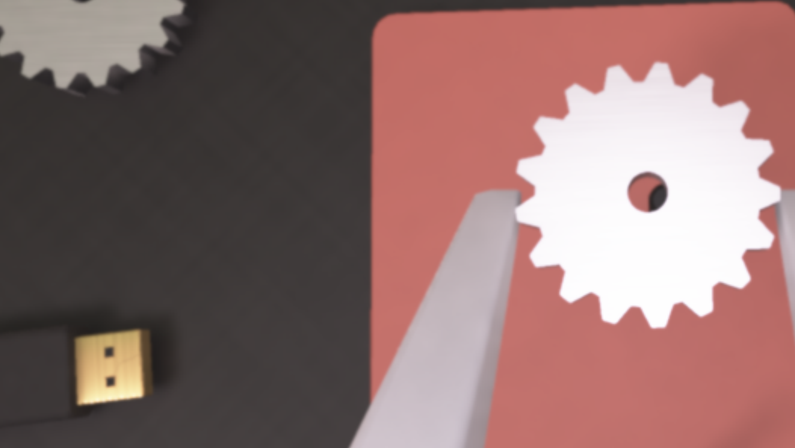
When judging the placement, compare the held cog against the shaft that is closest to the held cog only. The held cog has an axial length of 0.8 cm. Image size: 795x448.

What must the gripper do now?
Shift the held cog 2.9 mm right. Then guide it straight on.
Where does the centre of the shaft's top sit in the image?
(666, 200)
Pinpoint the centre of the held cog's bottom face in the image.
(647, 197)
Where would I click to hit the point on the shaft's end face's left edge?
(653, 200)
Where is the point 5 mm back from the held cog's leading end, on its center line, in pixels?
(647, 194)
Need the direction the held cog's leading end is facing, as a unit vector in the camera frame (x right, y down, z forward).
[0.00, 0.17, 0.99]
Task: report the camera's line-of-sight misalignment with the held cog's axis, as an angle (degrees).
6
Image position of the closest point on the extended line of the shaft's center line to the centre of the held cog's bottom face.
(666, 198)
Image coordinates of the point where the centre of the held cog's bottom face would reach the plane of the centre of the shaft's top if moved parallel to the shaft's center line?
(647, 199)
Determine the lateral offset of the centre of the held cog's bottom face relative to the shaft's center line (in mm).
2.9
